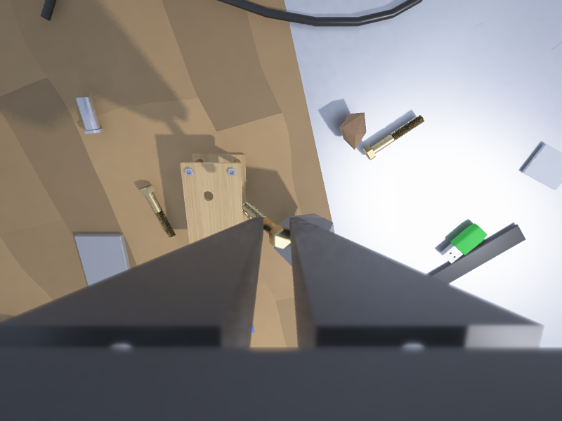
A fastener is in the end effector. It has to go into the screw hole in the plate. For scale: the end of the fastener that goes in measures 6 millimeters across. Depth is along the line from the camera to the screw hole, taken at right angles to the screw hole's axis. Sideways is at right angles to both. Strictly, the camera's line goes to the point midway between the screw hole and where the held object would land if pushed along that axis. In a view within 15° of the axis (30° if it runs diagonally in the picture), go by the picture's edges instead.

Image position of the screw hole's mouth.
(208, 196)
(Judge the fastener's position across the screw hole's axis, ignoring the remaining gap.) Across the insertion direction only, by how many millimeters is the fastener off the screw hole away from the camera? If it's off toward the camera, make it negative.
-17.5 mm
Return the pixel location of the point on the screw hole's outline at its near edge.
(210, 191)
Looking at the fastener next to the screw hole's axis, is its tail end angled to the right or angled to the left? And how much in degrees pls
Right, 24.8°
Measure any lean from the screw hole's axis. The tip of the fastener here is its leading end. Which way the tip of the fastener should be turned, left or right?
It should be turned to the right.
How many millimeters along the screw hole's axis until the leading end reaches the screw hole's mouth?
31.8 mm
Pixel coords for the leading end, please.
(246, 206)
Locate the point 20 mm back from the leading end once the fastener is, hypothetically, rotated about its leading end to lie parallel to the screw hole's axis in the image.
(242, 221)
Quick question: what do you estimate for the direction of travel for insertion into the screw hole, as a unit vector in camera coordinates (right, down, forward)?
[0.00, -0.37, 0.93]
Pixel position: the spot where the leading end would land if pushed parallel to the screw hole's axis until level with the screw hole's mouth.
(251, 189)
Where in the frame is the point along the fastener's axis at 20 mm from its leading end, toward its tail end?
(261, 219)
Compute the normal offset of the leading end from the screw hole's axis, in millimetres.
29.5 mm
